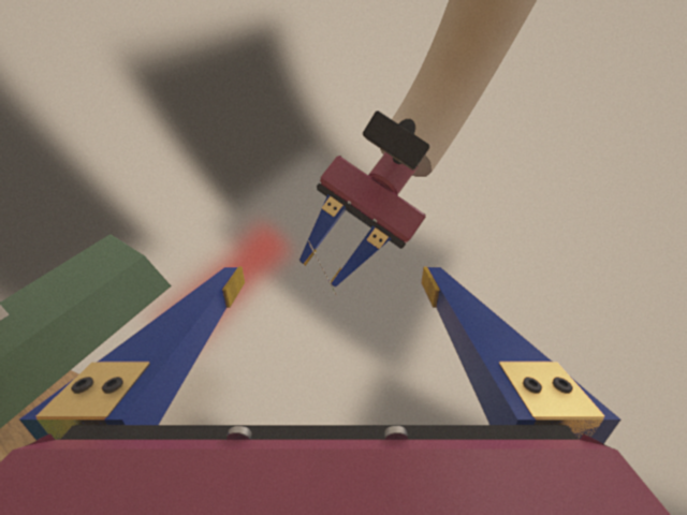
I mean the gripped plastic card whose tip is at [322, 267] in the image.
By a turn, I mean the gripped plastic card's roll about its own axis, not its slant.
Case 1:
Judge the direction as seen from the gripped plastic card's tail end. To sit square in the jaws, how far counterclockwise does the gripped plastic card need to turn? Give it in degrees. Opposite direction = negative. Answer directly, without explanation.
-26.4

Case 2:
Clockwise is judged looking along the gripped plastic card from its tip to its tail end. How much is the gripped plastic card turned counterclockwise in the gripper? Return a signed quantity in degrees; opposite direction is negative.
-26.4

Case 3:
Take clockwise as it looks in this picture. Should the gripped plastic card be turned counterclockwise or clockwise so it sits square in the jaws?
counterclockwise

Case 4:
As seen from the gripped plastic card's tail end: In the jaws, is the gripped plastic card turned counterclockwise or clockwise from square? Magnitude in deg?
counterclockwise, 26.4 deg
